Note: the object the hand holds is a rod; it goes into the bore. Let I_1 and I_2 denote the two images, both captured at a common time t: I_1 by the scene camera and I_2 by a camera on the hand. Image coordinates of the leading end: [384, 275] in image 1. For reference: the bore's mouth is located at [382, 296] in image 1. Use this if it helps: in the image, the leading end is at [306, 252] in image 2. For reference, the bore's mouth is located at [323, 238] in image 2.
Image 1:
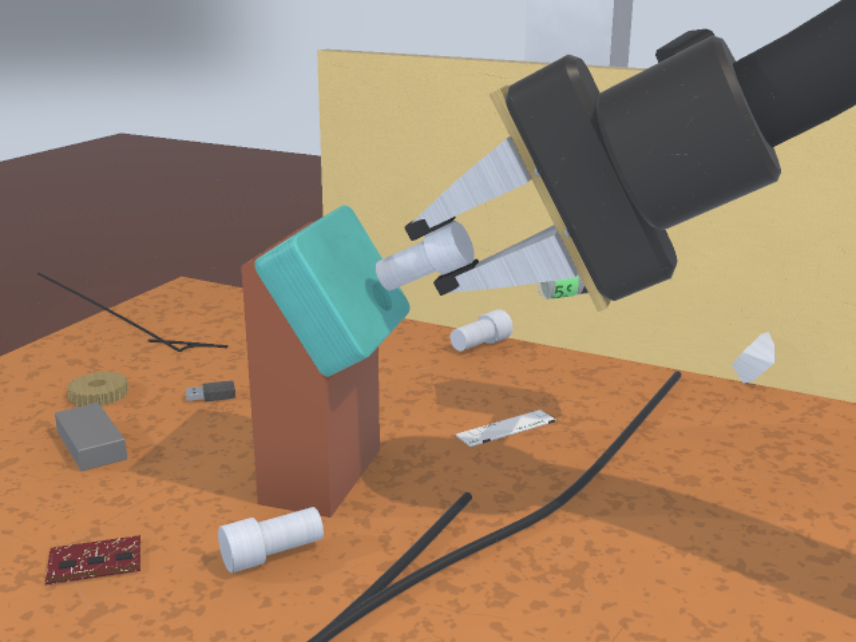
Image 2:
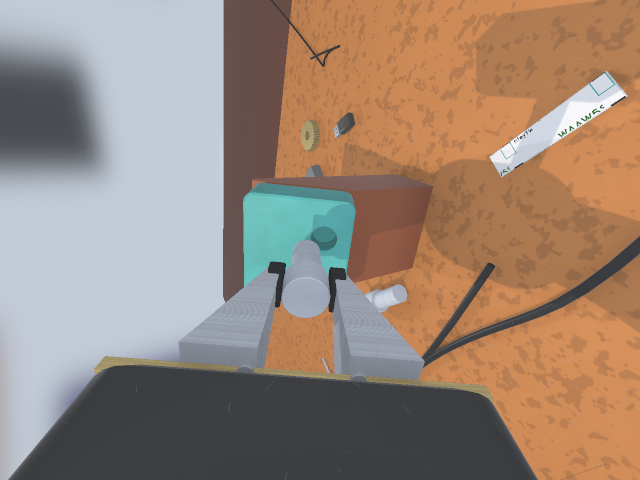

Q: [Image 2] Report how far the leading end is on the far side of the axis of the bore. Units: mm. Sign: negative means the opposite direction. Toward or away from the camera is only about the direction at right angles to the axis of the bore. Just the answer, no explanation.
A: +6
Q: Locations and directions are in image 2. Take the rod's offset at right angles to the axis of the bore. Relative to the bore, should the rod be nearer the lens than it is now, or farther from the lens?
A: Nearer
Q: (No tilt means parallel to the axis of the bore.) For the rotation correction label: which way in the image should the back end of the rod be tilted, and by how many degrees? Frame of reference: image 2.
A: Left, 4°
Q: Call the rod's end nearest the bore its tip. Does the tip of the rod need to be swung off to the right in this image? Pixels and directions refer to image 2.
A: Yes.
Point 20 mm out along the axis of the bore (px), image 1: [410, 281]
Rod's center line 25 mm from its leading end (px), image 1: [422, 259]
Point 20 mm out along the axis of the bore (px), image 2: [322, 251]
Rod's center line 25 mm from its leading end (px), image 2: [306, 272]
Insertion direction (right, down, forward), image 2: [0.04, -0.41, 0.91]
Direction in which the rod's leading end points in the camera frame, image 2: [-0.04, -0.42, 0.91]
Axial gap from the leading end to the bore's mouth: 11 mm
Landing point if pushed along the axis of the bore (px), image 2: [307, 245]
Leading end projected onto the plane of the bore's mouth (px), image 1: [369, 284]
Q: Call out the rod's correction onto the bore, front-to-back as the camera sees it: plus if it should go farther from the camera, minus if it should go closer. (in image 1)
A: +7 mm
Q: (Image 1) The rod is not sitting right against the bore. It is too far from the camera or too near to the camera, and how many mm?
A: Too near to the camera, by 7 mm.
